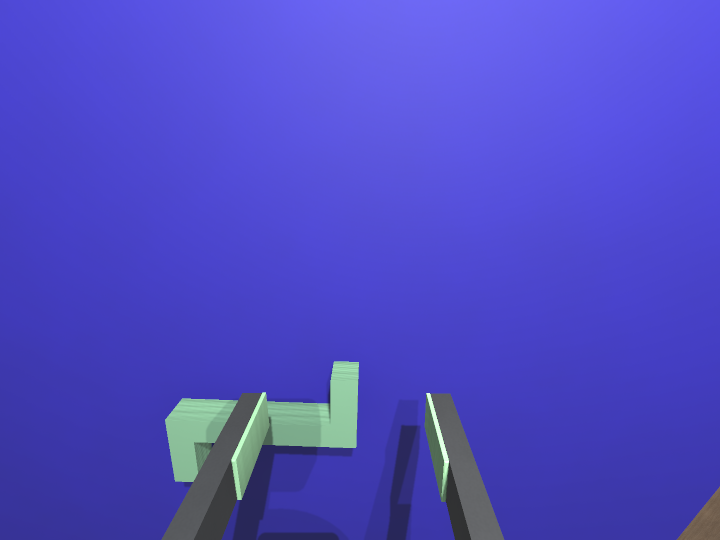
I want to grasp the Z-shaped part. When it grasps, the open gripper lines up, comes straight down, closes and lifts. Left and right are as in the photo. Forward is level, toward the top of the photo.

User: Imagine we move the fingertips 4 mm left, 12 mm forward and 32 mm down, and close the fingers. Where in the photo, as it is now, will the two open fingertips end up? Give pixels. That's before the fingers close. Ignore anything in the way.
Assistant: [275, 350] and [408, 350]

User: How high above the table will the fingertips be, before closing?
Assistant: 10 mm

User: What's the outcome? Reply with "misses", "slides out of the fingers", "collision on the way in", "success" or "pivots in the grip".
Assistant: misses

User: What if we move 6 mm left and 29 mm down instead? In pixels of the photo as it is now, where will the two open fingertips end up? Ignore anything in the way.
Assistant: [271, 372] and [405, 372]

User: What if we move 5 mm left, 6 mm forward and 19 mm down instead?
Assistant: [267, 373] and [409, 373]
